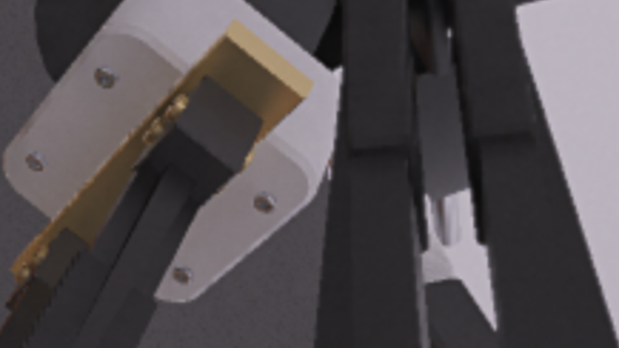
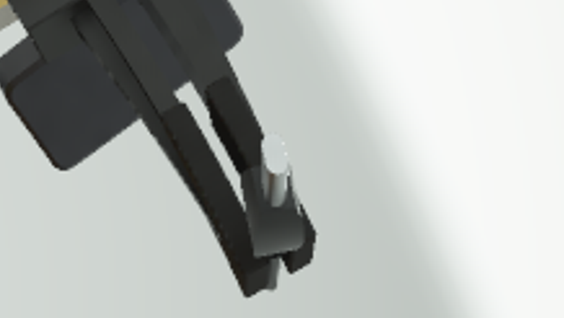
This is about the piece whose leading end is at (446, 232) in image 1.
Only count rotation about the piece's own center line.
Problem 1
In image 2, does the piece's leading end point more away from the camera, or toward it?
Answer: Toward
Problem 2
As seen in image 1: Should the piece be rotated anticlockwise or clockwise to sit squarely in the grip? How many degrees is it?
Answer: Clockwise, 17°
